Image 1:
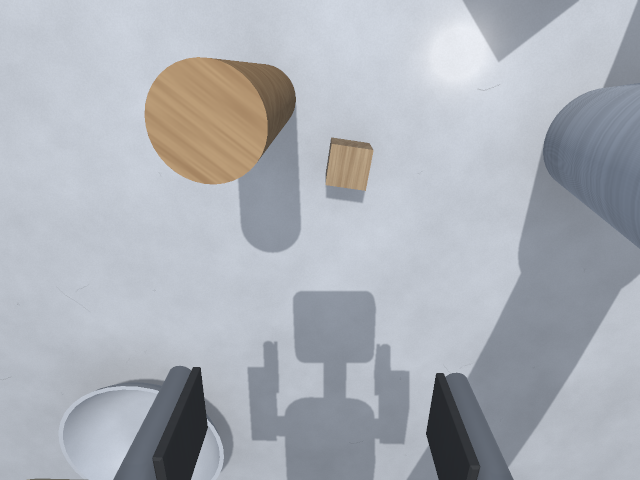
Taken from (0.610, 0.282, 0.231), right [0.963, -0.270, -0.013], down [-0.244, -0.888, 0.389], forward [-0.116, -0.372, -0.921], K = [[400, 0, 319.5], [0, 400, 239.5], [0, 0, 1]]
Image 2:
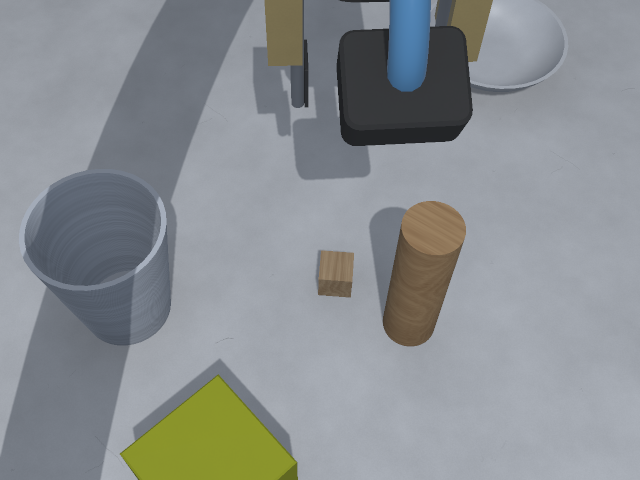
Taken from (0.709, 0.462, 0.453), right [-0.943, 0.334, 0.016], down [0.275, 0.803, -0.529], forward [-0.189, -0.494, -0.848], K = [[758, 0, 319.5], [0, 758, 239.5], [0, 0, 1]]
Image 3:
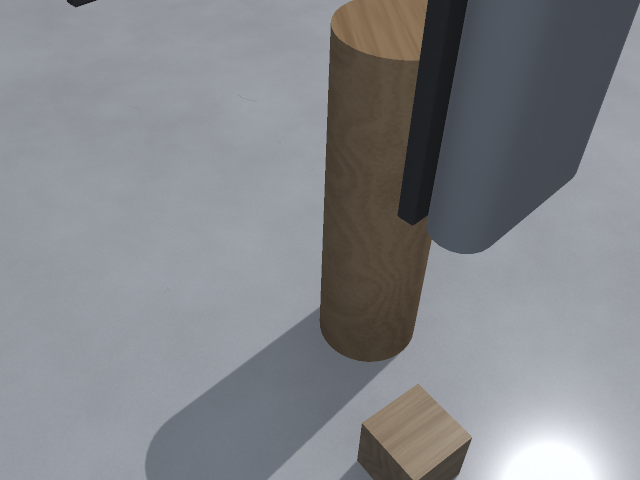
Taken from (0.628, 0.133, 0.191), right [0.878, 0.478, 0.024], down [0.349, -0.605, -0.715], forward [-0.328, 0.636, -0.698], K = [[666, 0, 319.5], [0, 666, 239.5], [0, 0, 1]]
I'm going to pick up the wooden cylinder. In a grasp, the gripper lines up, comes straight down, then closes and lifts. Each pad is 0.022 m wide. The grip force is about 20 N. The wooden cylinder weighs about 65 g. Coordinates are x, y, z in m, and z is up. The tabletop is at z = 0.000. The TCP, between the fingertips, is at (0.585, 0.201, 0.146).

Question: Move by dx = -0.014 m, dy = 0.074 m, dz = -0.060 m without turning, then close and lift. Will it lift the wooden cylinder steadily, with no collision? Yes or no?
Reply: Yes

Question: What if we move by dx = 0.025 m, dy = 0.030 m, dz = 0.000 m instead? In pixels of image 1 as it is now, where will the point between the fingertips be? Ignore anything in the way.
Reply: (383, 290)

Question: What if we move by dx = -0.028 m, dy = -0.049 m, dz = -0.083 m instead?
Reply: (293, 361)

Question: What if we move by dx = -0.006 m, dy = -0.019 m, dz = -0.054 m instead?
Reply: (318, 340)

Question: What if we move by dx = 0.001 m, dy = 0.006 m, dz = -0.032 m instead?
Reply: (317, 318)
